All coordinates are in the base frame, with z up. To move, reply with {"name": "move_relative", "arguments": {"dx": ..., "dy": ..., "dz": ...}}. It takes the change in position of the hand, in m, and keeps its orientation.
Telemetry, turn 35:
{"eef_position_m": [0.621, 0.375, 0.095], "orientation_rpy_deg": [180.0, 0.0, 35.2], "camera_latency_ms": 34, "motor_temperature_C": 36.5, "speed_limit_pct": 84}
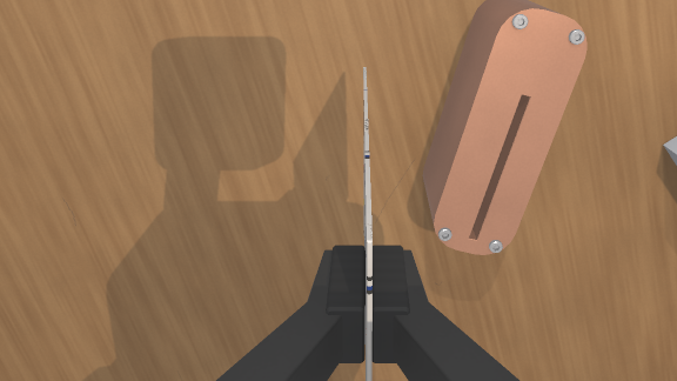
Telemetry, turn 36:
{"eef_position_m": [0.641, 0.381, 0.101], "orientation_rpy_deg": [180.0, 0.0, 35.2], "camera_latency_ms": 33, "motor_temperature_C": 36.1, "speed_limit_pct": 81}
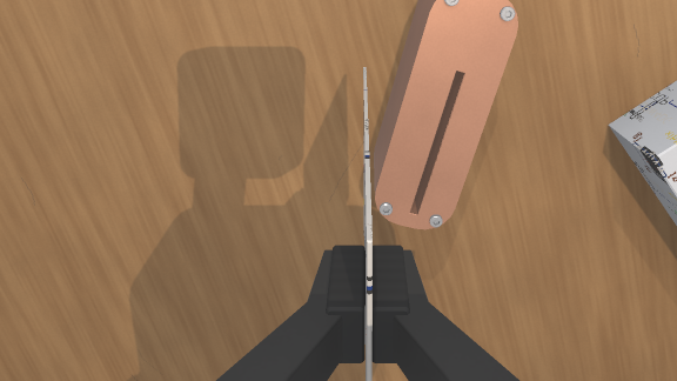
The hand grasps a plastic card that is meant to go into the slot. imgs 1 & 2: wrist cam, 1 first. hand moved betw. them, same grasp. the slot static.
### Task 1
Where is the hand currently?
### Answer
[0.641, 0.381, 0.101]

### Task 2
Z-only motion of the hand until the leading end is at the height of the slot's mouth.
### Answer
{"name": "move_relative", "arguments": {"dx": 0.000, "dy": 0.000, "dz": -0.007}}

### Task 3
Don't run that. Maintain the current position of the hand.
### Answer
{"name": "move_relative", "arguments": {"dx": 0.000, "dy": 0.000, "dz": 0.000}}

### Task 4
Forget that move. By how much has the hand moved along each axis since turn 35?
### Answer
[0.020, 0.006, 0.006]
